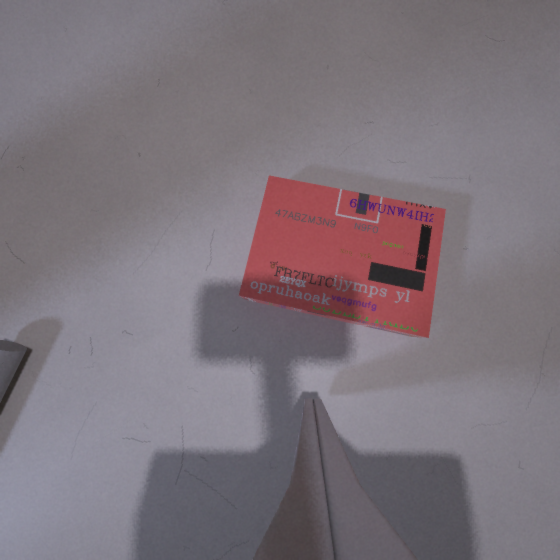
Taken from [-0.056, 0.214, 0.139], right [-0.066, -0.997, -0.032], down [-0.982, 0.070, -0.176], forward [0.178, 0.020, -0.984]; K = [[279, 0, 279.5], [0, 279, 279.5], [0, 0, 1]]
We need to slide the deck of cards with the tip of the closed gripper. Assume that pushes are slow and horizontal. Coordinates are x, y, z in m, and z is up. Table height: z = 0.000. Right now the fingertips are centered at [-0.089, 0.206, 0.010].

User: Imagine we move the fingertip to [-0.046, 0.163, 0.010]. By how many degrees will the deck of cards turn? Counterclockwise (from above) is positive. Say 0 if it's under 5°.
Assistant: 20

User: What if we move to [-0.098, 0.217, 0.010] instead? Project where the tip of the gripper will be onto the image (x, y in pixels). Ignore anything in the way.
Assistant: [287, 429]

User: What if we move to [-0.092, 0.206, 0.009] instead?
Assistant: [313, 411]

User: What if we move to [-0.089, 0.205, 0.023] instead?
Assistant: [316, 414]
